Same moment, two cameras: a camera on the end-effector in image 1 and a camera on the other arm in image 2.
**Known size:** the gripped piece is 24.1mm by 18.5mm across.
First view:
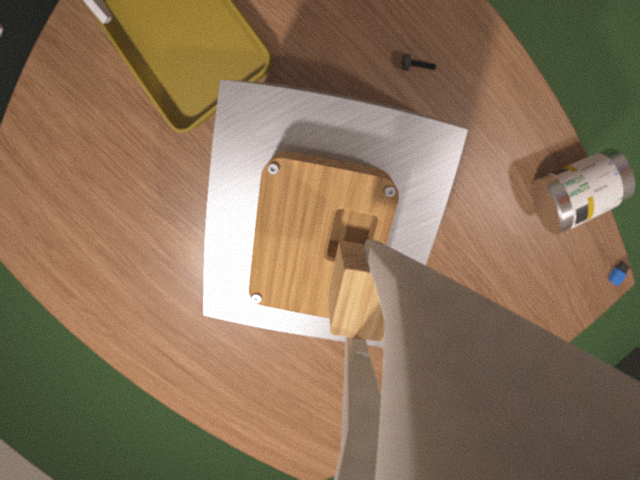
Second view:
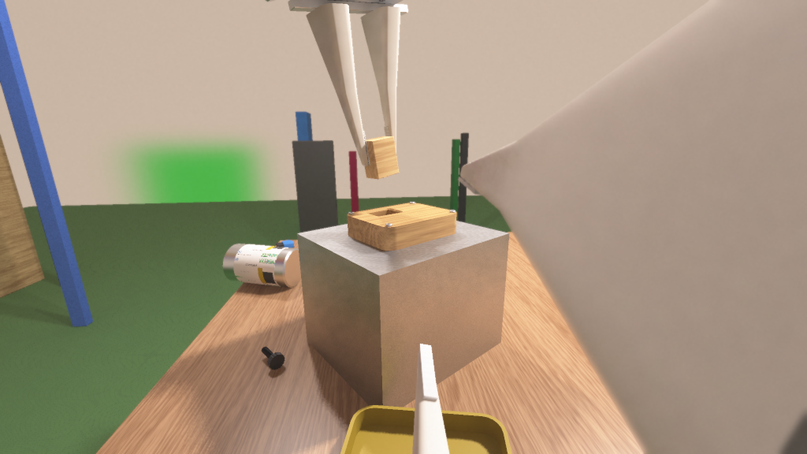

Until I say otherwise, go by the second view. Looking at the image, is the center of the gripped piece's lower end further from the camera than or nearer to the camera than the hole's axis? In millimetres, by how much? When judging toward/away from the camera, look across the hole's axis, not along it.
0.2 mm nearer

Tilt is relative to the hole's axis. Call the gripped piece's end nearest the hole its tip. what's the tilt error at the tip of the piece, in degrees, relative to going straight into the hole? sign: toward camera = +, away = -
-5°

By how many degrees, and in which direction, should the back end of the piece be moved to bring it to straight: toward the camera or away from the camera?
5°, away from the camera

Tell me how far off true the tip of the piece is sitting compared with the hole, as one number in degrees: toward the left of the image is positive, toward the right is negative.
-8°

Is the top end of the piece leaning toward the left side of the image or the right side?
Left side

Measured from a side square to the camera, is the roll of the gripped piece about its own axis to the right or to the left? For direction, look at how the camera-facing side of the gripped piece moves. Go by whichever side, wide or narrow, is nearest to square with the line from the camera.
right
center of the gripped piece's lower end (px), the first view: (355, 271)
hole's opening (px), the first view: (352, 238)
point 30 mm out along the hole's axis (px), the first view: (355, 268)
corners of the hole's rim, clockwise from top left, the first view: (336, 208), (379, 217), (366, 265), (325, 257)
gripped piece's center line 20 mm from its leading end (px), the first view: (361, 291)
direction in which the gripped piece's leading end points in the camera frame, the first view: [0.00, -0.27, 0.96]
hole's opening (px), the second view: (383, 211)
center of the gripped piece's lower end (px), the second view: (382, 175)
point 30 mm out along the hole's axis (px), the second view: (383, 179)
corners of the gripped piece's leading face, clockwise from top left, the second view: (366, 177), (387, 171), (399, 172), (378, 179)
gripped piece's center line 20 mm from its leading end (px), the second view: (379, 152)
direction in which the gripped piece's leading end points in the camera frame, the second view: [0.14, 0.93, 0.35]
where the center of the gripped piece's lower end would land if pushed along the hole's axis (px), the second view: (383, 211)
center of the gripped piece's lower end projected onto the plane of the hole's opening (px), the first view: (352, 237)
